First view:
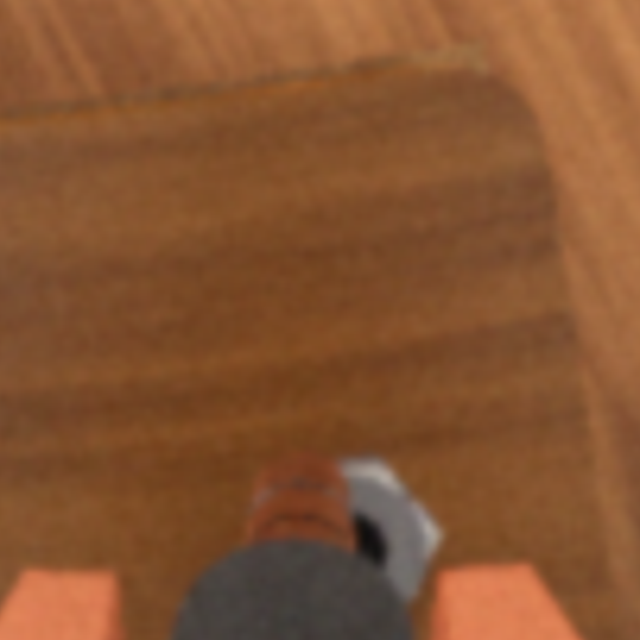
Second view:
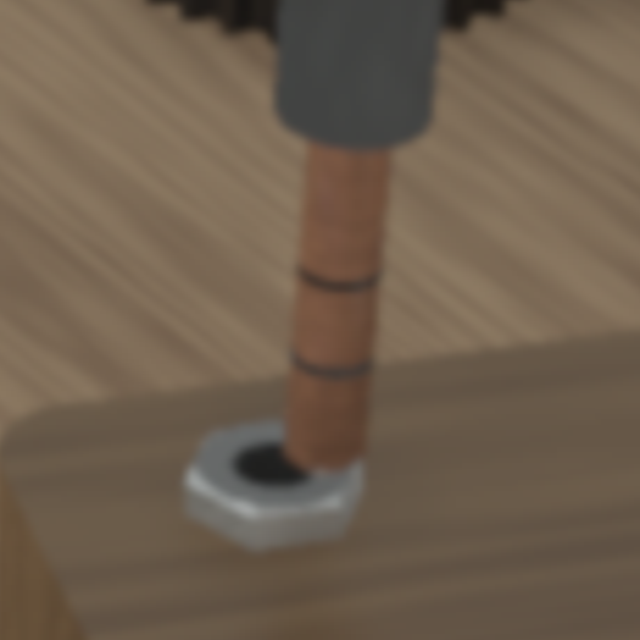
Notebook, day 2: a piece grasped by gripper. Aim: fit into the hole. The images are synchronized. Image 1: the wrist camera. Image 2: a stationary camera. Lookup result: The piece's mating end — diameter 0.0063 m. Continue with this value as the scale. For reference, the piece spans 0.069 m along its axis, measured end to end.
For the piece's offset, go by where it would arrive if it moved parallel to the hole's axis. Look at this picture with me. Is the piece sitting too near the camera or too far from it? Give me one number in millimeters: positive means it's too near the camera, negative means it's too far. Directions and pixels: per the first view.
+6.1 mm

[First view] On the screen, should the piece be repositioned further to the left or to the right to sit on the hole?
It should be repositioned further to the right.

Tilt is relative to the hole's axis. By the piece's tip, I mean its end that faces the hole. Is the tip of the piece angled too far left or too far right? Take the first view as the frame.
Too far right

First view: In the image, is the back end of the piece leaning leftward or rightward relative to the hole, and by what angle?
Leftward, 2°

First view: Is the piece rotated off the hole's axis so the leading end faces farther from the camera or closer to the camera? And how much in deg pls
0°

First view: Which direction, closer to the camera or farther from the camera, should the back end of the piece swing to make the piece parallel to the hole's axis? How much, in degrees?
0°

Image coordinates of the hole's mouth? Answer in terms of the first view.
(340, 552)

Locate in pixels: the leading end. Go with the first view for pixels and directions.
(302, 491)

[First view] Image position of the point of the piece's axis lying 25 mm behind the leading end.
(295, 612)

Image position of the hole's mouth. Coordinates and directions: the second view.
(274, 465)

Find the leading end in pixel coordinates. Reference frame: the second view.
(323, 458)

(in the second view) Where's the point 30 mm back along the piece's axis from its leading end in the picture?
(352, 111)

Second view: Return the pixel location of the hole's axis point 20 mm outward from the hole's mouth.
(283, 240)

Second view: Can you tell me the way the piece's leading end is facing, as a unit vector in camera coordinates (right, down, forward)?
[-0.07, 0.81, 0.58]

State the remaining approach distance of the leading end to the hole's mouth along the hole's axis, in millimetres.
4.2 mm

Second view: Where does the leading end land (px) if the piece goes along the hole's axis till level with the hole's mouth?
(321, 505)

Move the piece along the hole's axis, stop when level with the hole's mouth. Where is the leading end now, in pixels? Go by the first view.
(301, 476)

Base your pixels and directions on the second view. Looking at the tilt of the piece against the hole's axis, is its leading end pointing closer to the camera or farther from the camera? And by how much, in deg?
0°

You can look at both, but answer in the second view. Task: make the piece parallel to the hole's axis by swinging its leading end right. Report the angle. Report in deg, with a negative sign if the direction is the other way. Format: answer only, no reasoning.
2

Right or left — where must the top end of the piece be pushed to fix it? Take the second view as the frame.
It must be pushed to the left.
